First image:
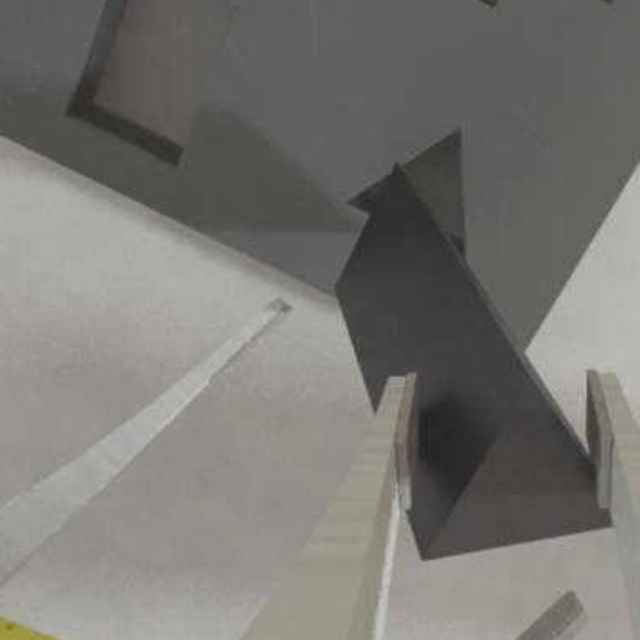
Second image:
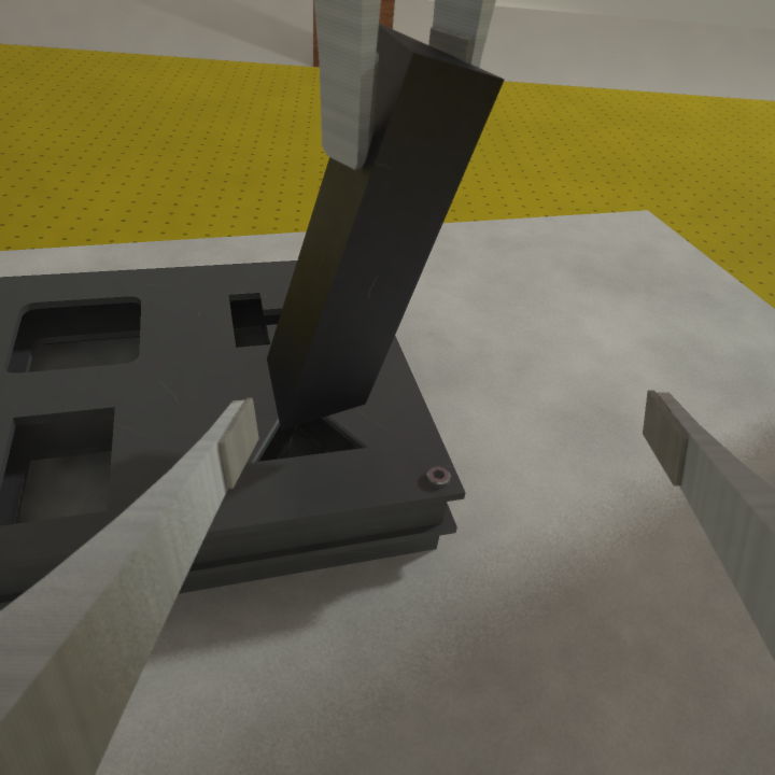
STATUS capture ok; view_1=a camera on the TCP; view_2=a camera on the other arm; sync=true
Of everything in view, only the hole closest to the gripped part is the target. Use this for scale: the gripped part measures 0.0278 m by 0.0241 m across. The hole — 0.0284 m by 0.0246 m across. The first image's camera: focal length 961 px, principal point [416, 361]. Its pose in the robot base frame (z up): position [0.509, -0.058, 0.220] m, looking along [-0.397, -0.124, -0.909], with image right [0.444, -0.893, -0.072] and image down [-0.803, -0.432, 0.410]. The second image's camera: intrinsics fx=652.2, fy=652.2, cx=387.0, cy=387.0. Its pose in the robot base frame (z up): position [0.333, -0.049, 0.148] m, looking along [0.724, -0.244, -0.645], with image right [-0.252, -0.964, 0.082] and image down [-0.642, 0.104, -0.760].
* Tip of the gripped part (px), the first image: [401, 241]
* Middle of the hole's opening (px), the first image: [421, 200]
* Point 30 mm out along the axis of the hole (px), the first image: [410, 243]
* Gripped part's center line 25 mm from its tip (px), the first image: [430, 296]
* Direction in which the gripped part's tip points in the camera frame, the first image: [-0.21, -0.48, 0.85]
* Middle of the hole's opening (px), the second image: [305, 431]
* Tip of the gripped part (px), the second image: [305, 396]
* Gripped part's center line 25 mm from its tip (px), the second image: [336, 310]
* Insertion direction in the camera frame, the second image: [-0.08, 0.76, 0.65]
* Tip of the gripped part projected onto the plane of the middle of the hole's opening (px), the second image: [305, 443]
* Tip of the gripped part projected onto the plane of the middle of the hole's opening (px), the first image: [408, 217]
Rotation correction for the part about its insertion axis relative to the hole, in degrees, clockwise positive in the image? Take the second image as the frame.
+29
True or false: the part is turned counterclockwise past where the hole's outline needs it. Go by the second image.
True
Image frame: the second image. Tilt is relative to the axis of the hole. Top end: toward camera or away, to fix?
toward
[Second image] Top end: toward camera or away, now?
away
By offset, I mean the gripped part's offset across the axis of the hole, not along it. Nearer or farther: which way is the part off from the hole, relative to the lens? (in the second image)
Nearer
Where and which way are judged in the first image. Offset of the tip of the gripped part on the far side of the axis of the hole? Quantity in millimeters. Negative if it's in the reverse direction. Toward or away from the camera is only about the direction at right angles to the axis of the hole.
4.3
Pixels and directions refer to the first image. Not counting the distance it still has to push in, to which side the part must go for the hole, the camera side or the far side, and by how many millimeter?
To the camera side, 4.3 mm.
